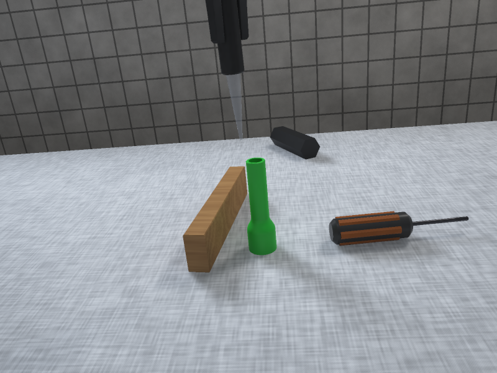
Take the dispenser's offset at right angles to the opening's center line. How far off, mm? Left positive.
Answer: 8.5 mm

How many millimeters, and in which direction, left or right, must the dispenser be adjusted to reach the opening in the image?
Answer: 8.5 mm, right

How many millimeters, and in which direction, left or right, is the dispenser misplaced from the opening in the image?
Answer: 8.5 mm, left

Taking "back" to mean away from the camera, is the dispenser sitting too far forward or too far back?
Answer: too far forward

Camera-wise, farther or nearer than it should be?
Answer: Nearer

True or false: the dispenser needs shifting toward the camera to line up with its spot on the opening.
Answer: False
